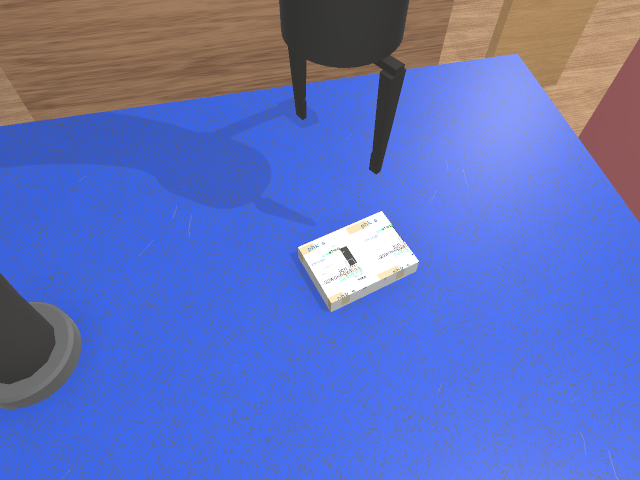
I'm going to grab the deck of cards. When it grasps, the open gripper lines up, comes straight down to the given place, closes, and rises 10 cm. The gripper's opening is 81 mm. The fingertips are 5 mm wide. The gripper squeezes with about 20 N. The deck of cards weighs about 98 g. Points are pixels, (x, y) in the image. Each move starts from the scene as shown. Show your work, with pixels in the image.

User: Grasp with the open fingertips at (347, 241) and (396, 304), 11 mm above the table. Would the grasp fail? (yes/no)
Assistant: Way in: a finger hits the deck of cards at (345, 237).
Answer: yes

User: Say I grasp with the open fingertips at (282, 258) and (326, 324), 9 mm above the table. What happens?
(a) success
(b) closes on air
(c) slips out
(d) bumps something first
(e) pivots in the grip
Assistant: Way in: clear.
Between the pads: nothing. They close 9 mm to the side of it.
Answer: b

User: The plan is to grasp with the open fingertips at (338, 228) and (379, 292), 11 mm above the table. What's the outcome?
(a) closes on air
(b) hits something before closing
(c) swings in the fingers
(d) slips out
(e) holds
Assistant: Way in: clear.
The fingers overlap it by 8 mm from their tips.
Width at the pads: 67 mm
Once gripped, the pads press on it head-on.
Weight: about 98 g
Center of mass: (357, 259), 3 mm horizontally from the middle of where it's gripped
The pads can hold that.
Answer: e

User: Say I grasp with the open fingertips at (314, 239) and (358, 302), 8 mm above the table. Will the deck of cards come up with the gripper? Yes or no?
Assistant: Way in: clear.
The fingers overlap it by 11 mm from their tips.
Width at the pads: 67 mm
Once gripped, the pads press on it head-on.
Weight: about 98 g
Center of mass: (357, 259), 24 mm horizontally from the middle of where it's gripped
The pads can hold that.
Answer: Yes

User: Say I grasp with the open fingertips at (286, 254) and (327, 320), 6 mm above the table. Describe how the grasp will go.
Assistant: Way in: clear.
Between the pads: nothing. They close 6 mm to the side of it.
Answer: The fingers miss it, and close on air.
